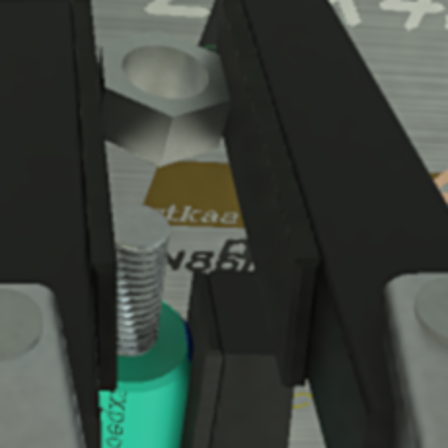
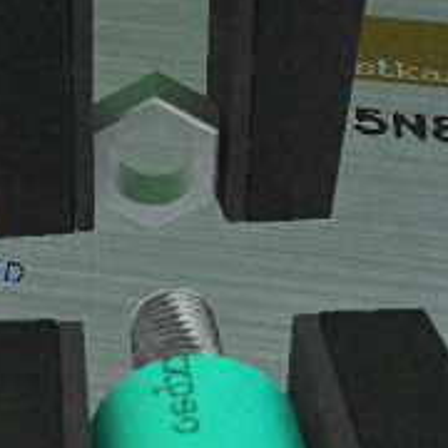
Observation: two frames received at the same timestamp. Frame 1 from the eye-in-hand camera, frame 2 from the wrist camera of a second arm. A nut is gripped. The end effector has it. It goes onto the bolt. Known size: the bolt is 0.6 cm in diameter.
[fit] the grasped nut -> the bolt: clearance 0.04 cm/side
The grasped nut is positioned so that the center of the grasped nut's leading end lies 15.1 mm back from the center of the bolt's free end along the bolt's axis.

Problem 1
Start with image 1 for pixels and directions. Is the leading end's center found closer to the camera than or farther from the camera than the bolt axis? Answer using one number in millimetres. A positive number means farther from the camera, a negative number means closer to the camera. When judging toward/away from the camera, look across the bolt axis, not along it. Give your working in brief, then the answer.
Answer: Image 1: leading end at (153, 122), bolt at (137, 224)
Image 2: leading end at (153, 166), bolt at (172, 322)
Let g be the gap along the axis, d the offset away from image 1's camera, and s the offset to the right in image 1
s ≈ 0.4 mm
In image 1 it looks 8.1 mm out along the axis: 0.74 g + 0.67 d = 8.1
In image 2 it looks 11.8 mm out along the axis: 0.52 g - 0.86 d = 11.8
Solving: g = 15.1 mm, d = -4.6 mm
=> -4.6
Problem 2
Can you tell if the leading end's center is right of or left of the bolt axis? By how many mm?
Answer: 0.4 mm right
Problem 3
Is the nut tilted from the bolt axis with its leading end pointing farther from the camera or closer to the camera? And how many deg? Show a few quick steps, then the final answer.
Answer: Leading end at (153, 122)
10 mm back along its center line: (177, 18)
If it were straight, that would be at (164, 16)
The difference has a component of 0.8 px closer to the camera
At about 7.11 px/mm, that's 0.8 / 7.11 = 0.1 mm
Its tail end leans asin(0.1 / 10) = 1° that way, so its leading end points farther from the camera
=> 1 deg farther
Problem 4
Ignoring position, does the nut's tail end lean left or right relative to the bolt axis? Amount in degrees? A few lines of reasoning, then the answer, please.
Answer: Leading end at (153, 122)
10 mm back along its center line: (177, 18)
If it were straight, that would be at (164, 16)
The difference has a component of 13.9 px right
At about 13.51 px/mm, that's 13.9 / 13.51 = 1.0 mm
Its tail end leans asin(1.0 / 10) = 6° that way, so its leading end points left
=> 6 deg right
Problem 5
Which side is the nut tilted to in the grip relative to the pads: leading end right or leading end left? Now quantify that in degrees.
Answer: 9 deg left
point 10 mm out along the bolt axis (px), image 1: (146, 136)
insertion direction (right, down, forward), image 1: [-0.02, 0.85, 0.52]
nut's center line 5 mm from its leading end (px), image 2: (155, 137)
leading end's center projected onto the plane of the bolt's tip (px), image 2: (169, 262)
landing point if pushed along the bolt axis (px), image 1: (138, 262)
